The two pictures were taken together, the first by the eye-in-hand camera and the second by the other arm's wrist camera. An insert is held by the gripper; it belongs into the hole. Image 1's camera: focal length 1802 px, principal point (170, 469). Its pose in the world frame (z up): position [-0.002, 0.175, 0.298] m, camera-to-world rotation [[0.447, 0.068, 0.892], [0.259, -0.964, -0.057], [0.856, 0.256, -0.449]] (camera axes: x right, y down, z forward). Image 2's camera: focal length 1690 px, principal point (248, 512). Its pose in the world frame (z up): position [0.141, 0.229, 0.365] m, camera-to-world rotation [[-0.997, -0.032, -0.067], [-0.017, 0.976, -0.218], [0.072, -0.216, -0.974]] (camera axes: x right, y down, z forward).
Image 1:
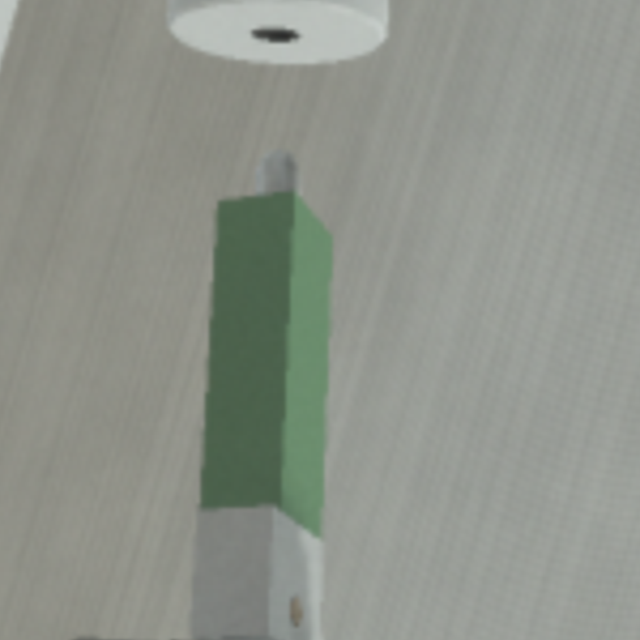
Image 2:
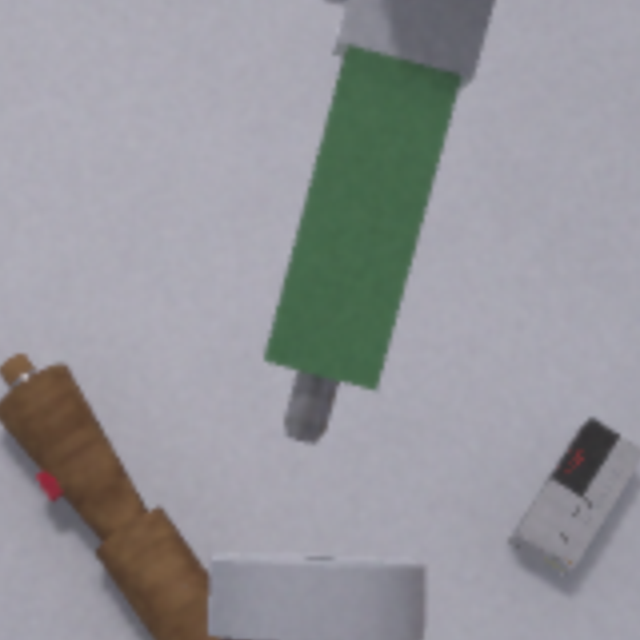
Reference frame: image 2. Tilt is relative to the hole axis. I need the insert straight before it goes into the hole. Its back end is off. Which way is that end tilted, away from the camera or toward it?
Toward the camera.
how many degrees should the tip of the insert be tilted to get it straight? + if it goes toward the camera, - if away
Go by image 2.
+5°
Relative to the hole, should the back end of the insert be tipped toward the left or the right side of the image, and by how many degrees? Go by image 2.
Toward the left side, 13 degrees
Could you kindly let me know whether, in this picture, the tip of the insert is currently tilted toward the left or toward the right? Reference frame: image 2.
The tip is tilted toward the left.
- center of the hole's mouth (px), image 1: (275, 34)
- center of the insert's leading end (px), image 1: (279, 157)
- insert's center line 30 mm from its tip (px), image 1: (261, 520)
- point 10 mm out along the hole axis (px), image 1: (267, 160)
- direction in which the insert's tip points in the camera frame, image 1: [0.06, -0.96, 0.28]
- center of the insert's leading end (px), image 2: (301, 440)
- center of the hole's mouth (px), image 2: (318, 557)
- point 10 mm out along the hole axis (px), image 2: (322, 433)
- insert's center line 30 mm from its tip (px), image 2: (399, 73)
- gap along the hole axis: 9.4 mm
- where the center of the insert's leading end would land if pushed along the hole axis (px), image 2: (297, 556)
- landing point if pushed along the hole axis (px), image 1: (286, 40)
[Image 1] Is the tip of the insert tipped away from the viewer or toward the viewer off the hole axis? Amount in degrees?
away, 14°
